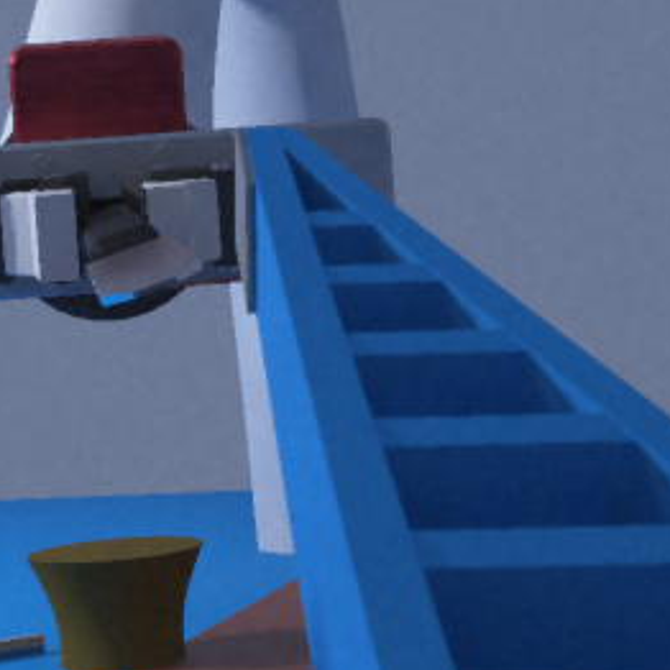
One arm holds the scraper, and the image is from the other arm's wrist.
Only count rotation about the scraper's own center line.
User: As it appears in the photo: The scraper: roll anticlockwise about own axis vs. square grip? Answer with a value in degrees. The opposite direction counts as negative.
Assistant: 16

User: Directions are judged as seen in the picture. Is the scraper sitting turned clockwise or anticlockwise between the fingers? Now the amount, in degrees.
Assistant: Anticlockwise, 16 degrees

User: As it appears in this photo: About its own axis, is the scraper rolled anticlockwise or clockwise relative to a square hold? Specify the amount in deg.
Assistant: Anticlockwise, 16 degrees

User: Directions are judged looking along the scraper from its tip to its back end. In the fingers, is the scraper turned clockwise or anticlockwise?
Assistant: Anticlockwise
